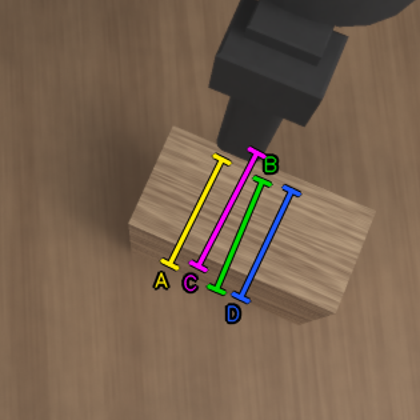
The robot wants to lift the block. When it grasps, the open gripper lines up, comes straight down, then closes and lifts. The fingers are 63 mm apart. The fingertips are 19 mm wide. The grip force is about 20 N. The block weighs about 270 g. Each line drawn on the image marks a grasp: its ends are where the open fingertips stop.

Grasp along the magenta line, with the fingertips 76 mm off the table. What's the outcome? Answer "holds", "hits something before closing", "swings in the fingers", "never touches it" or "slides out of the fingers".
slides out of the fingers
